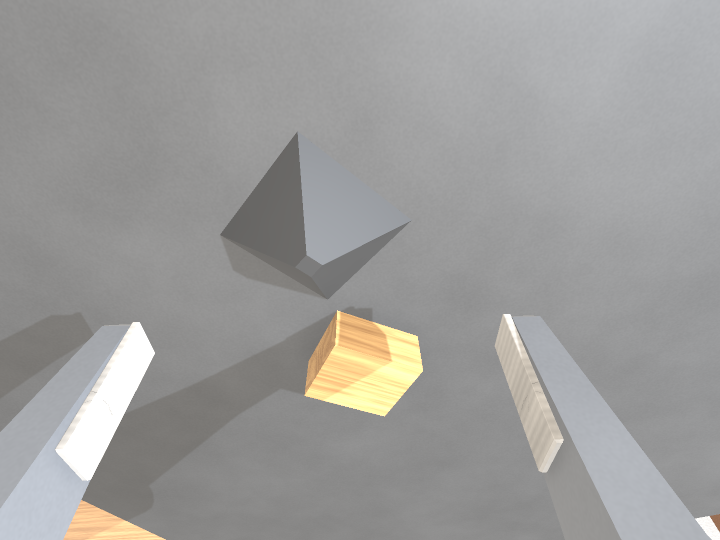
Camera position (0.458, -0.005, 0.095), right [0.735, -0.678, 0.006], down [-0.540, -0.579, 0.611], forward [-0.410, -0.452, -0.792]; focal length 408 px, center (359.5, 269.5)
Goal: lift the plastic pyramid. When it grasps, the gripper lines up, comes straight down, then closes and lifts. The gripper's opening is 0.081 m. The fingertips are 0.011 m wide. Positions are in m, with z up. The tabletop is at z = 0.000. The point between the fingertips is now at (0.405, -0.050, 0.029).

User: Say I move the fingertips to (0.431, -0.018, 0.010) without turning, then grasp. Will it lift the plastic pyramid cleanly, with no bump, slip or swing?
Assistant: No.

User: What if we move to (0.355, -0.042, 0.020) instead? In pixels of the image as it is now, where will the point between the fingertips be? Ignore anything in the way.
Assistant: (185, 379)

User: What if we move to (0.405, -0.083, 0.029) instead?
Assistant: (411, 396)

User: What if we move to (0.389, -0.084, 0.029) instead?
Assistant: (371, 421)

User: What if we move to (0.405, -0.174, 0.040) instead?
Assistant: (577, 538)

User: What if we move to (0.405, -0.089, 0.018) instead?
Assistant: (419, 372)

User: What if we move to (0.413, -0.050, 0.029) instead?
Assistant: (349, 315)
